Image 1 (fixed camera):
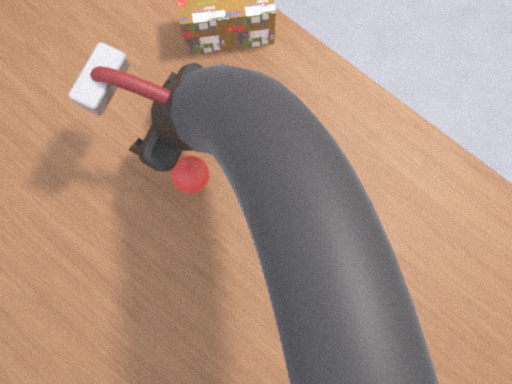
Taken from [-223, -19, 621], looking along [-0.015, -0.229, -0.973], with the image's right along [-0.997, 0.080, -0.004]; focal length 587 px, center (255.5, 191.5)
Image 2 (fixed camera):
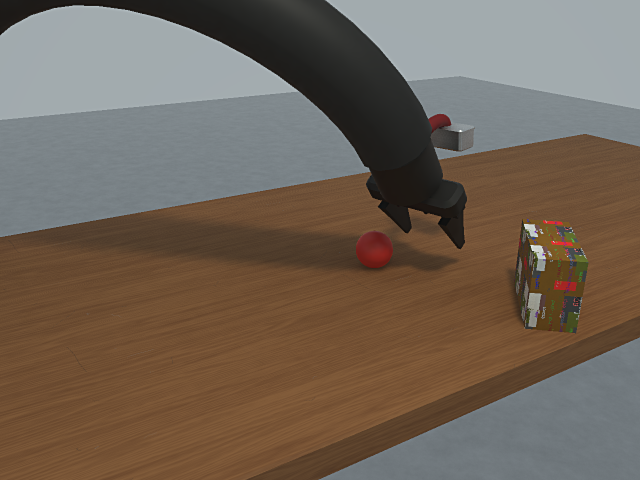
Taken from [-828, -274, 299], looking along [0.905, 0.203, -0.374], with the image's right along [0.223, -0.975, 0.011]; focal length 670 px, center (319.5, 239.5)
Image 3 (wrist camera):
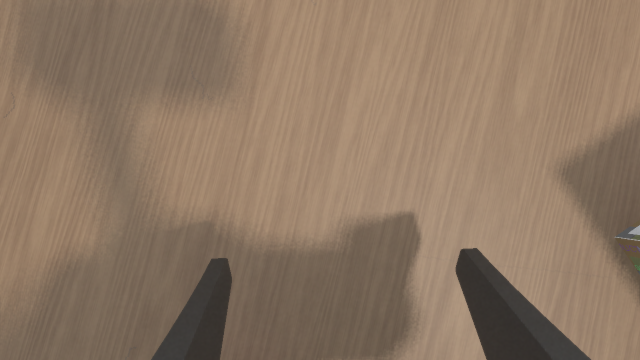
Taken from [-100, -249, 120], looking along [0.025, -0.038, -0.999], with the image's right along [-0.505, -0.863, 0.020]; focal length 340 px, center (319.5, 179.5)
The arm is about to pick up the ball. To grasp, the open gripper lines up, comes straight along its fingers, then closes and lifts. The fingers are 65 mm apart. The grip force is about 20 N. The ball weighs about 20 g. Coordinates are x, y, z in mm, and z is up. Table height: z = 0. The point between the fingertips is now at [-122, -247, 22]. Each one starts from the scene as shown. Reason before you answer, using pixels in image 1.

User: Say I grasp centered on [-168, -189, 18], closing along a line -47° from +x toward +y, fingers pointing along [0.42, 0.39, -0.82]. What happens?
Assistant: Open fingertips: [171, 152] and [215, 191]
Their height above the table: 18 mm
Way in: clear.
The fingers overlap it by 19 mm from their tips.
Width at the pads: 39 mm
Once gripped, the pads press on it head-on.
Weight: about 20 g
Center of mass: [190, 174]
The pads can hold that.
Answer: It's held firmly, and lifts cleanly.

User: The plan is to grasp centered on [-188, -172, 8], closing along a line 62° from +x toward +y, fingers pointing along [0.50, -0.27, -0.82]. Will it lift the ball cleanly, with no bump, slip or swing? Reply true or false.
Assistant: Open fingertips: [201, 214] and [226, 161]
Their height above the table: 8 mm
Way in: clear.
Between the pads: nothing. They close 5 mm to the side of it.
Answer: false

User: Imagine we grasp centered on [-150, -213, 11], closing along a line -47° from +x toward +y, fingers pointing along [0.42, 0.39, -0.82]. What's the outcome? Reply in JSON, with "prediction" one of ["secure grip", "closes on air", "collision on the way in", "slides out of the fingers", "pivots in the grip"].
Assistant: Open fingertips: [155, 134] and [198, 172]
Their height above the table: 11 mm
Way in: a finger hits the ball at [202, 161].
Answer: {"prediction": "collision on the way in"}

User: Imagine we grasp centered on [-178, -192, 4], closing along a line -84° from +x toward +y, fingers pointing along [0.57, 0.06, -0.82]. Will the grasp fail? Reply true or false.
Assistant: Open fingertips: [199, 144] and [209, 200]
Their height above the table: 4 mm
Way in: clear.
The fingers overlap it by 18 mm from their tips.
They only catch its edge, so the first finger pushes it aside.
Answer: true

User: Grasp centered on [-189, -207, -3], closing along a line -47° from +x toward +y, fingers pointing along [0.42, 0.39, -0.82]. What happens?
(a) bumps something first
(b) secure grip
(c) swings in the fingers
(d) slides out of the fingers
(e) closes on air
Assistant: Open fingertips: [192, 140] and [235, 178]
Their height above the table: -3 mm
Way in: a finger hits the table at [240, 176].
Answer: a
